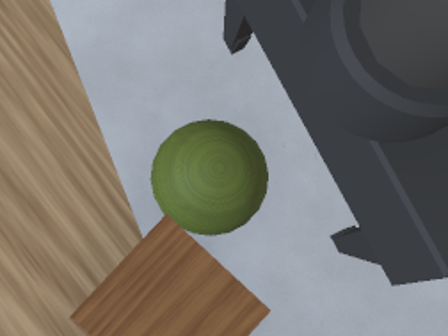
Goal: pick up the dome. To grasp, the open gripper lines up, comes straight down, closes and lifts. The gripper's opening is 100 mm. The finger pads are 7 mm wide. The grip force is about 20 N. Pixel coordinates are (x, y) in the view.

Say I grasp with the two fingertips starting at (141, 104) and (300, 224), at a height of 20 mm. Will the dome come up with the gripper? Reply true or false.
false
